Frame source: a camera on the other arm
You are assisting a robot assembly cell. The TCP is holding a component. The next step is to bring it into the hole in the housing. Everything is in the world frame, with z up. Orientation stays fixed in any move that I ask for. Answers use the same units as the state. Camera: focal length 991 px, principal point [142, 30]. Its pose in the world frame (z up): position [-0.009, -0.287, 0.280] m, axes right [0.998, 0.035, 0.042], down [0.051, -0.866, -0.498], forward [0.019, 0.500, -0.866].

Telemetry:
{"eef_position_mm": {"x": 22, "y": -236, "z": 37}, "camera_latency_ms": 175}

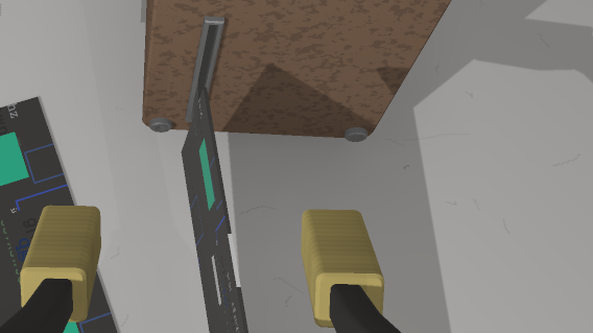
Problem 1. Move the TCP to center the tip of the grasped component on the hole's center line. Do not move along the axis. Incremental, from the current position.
{"x": 3, "y": 0, "z": 1}
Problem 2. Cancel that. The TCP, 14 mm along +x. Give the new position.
{"x": 36, "y": -236, "z": 37}
